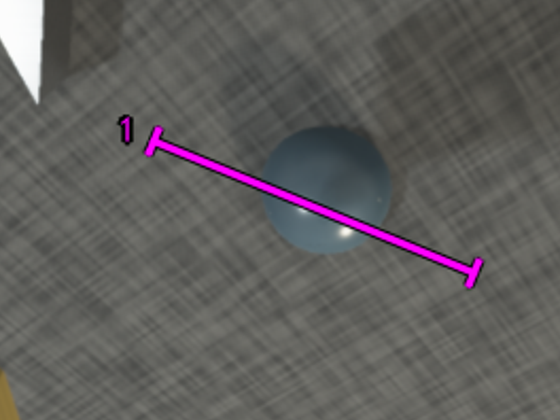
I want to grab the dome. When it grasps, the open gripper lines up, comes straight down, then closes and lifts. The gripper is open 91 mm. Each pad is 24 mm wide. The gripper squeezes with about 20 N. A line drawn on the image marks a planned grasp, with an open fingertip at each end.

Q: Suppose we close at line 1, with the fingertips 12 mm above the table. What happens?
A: It slips out of the fingers as they lift.
